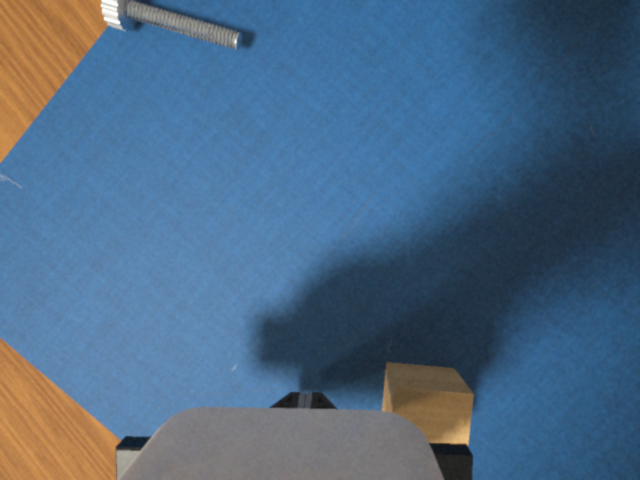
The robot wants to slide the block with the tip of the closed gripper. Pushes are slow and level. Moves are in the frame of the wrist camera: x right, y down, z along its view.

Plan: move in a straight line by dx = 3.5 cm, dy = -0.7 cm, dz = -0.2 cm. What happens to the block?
It slides, and turns clockwise by about 25° (seen from above).

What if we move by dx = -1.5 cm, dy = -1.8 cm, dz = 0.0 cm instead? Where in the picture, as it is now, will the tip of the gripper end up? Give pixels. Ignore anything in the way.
(263, 349)
